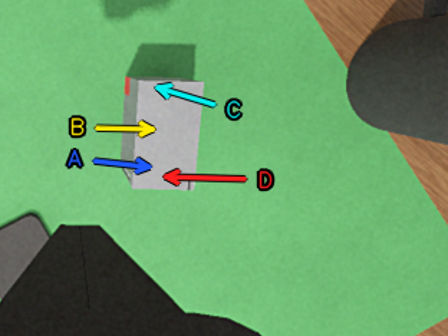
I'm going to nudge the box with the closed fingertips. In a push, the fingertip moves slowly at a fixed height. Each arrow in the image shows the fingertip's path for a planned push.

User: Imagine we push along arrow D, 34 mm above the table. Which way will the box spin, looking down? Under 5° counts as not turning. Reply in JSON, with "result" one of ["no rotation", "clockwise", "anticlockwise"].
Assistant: {"result": "clockwise"}
